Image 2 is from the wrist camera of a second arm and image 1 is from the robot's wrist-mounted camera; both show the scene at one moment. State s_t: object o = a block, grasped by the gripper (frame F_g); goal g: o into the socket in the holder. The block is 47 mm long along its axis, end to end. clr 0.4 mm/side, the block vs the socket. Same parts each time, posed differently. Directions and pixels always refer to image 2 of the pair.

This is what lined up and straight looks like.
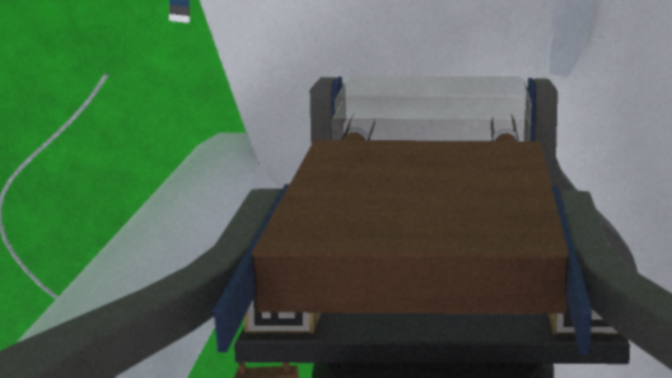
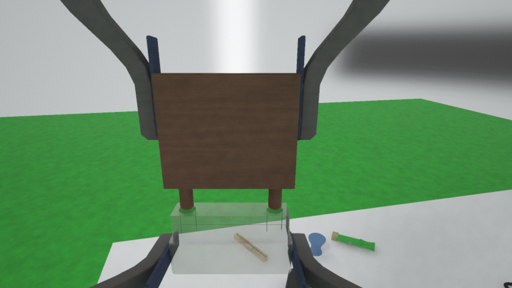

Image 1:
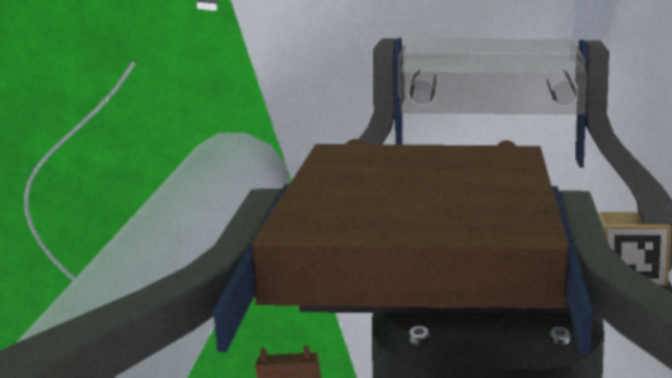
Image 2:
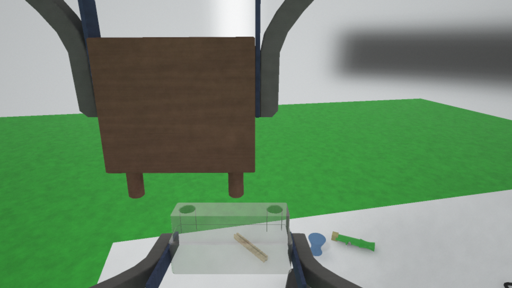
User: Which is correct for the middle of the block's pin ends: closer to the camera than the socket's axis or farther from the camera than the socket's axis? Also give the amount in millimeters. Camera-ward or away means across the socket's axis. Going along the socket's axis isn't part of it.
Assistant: 6.7 mm closer
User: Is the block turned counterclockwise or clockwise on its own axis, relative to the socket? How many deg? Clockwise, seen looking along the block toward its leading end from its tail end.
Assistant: 0°
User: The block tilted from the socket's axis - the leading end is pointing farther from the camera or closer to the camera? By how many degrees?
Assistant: 3° closer
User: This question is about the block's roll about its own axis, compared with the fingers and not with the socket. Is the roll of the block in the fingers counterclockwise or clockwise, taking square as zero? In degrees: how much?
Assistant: 0°
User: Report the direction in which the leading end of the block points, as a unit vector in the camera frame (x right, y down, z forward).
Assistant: [0.01, 0.97, 0.25]

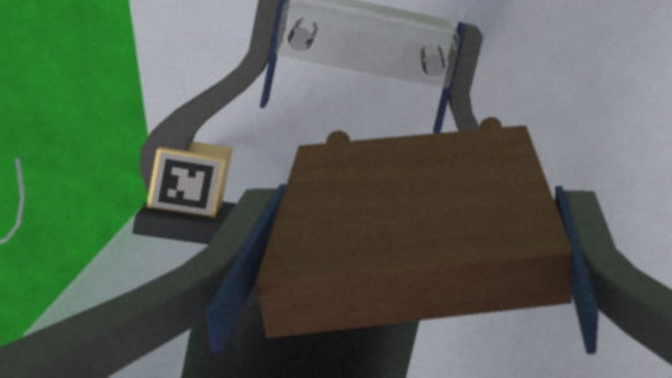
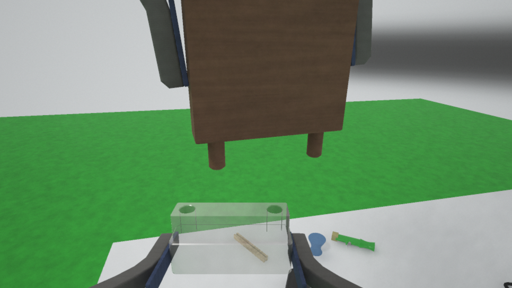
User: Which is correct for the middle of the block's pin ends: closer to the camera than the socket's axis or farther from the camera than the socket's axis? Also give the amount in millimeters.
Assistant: 8.5 mm closer
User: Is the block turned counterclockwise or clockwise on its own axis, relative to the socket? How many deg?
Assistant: 17° counterclockwise
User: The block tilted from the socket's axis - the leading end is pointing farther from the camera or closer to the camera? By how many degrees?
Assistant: 4° farther
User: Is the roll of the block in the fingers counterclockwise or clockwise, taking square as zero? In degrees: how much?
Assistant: 3° counterclockwise
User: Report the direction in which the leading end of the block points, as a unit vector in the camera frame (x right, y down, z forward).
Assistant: [0.00, 0.93, 0.36]

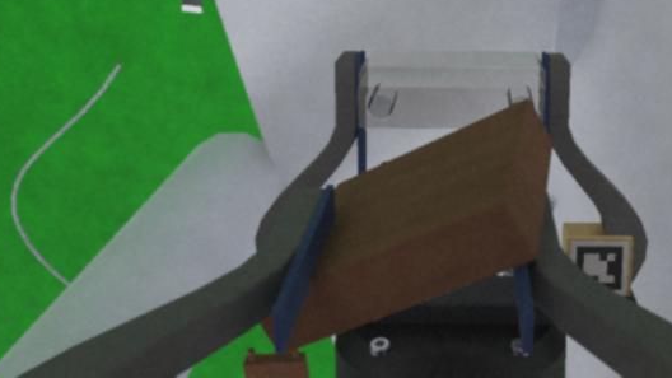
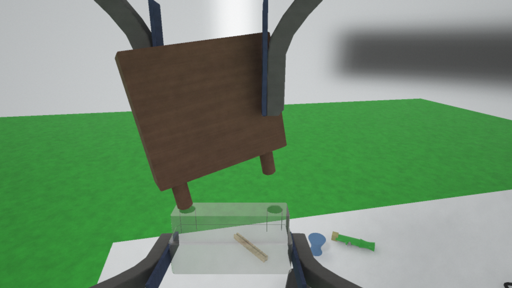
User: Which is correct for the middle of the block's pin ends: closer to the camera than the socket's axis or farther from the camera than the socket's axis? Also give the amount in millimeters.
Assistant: 3.8 mm closer
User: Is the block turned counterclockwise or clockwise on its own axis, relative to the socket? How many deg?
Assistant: 30° counterclockwise
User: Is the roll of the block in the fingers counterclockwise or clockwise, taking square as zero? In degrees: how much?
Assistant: 30° counterclockwise
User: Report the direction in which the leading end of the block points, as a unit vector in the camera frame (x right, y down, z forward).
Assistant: [0.18, 0.94, 0.30]

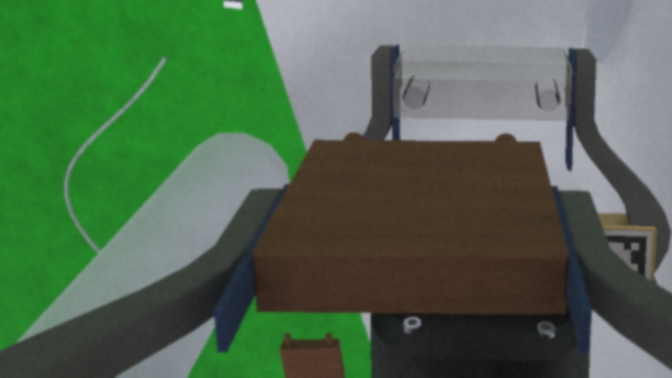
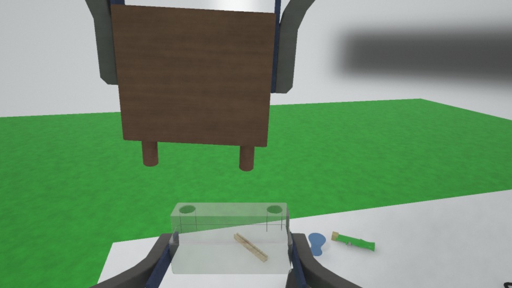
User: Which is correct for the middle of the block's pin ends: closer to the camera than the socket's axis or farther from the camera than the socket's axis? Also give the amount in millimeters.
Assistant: 1.4 mm closer
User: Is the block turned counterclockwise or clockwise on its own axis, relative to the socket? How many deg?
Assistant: 0°
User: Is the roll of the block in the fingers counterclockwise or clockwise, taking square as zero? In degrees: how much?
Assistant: 0°
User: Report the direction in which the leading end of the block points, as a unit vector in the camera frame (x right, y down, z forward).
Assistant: [-0.05, 0.95, 0.29]
